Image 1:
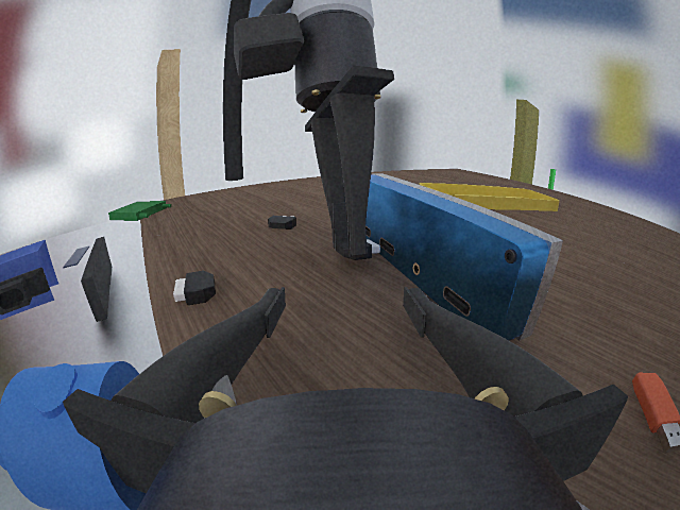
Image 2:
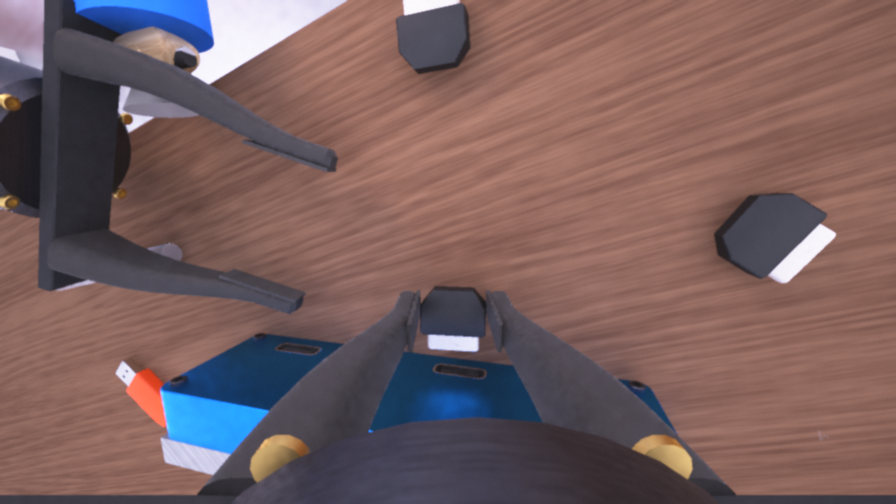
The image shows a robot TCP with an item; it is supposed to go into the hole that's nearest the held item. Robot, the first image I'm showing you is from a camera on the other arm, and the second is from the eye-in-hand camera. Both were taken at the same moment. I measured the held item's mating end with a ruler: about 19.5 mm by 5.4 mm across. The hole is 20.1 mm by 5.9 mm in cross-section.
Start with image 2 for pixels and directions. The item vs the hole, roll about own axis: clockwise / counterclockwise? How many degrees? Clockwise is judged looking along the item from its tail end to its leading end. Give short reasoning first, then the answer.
Across its leading end, its midline runs from [428, 345] to [478, 348]
Matched to the hole, that would run from [429, 344] to [478, 350]
So it's rolled about 7° counterclockwise
Answer: 7° counterclockwise
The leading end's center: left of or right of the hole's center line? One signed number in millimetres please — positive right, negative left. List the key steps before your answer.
Leading end at [453, 347], hole at [459, 371]
Gap along the axis ≈ 11.3 mm
Pushed straight in, it lands at [453, 373]
Its miss has a component of 6.3 px left
Scale that way ≈ 2.5 px/mm
Offset = 6.3 / 2.5 = 2.5 mm
Answer: -2.5
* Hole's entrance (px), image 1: [386, 246]
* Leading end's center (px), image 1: [373, 245]
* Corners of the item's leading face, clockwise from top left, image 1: [367, 239], [380, 245], [380, 253], [367, 246]
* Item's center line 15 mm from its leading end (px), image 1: [352, 248]
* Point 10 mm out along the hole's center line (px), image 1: [373, 247]
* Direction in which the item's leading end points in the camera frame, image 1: [0.95, -0.12, 0.30]
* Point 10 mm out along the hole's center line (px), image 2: [459, 348]
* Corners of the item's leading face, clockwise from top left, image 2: [429, 342], [478, 345], [478, 352], [427, 348]
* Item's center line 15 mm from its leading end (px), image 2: [453, 310]
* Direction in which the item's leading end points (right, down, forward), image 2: [0.00, 0.98, 0.19]
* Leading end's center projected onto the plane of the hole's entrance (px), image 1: [388, 244]
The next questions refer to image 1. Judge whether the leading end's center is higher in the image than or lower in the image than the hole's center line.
Higher
